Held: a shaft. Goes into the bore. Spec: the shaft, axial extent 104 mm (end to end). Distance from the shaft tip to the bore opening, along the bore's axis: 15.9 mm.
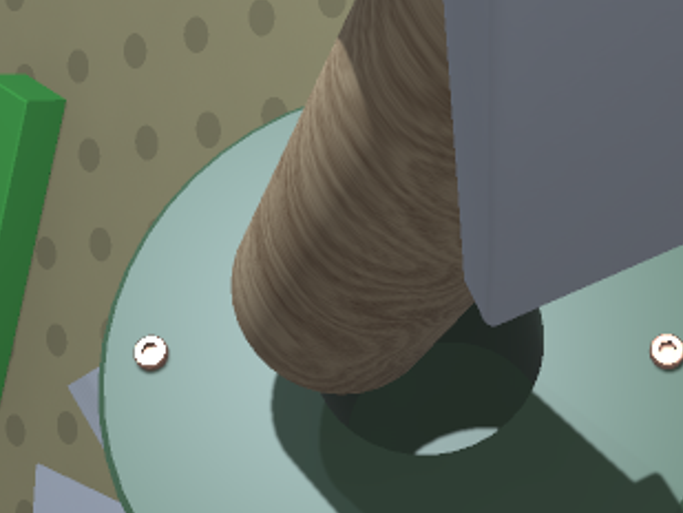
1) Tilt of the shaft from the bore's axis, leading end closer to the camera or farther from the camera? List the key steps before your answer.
Leading end at (335, 292)
50 mm back along its center line: (427, 158)
If it were straight, that would be at (277, 111)
The difference has a component of 71.4 px closer to the camera
At about 8.3 px/mm, that's 71.4 / 8.3 = 8.6 mm
Its rear end leans asin(8.6 / 50) = 10° that way, so its leading end points farther from the camera
Answer: Farther

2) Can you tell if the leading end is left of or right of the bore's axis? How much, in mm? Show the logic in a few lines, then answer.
Leading end at (335, 292), bore at (426, 340)
Gap along the axis ≈ 15.9 mm
Pushed straight in, it lands at (349, 335)
Its miss has a component of 73.5 px left
Scale that way ≈ 7.19 px/mm
Offset = 73.5 / 7.19 = 10.2 mm
Answer: 10.2 mm left

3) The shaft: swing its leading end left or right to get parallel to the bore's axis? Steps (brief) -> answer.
Leading end at (335, 292)
50 mm back along its center line: (427, 158)
If it were straight, that would be at (277, 111)
The difference has a component of 132.8 px right
At about 9.46 px/mm, that's 132.8 / 9.46 = 14.0 mm
Its rear end leans asin(14.0 / 50) = 16° that way, so its leading end points left
Answer: Right

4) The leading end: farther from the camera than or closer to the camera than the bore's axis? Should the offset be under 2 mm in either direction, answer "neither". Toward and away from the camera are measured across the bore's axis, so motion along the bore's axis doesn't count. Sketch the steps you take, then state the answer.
Leading end at (335, 292), bore at (426, 340)
Gap along the axis ≈ 15.9 mm
Pushed straight in, it lands at (349, 335)
Its miss has a component of 24.9 px farther from the camera
Scale that way ≈ 6.71 px/mm
Offset = 24.9 / 6.71 = 3.7 mm
Answer: Farther

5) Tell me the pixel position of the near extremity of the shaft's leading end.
(353, 381)

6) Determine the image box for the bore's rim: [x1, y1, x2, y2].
[310, 232, 544, 454]

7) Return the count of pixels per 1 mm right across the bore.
7.2

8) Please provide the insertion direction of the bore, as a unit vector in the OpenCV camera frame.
[0.06, 0.48, 0.88]

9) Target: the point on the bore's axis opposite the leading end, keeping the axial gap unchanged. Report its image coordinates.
(417, 296)
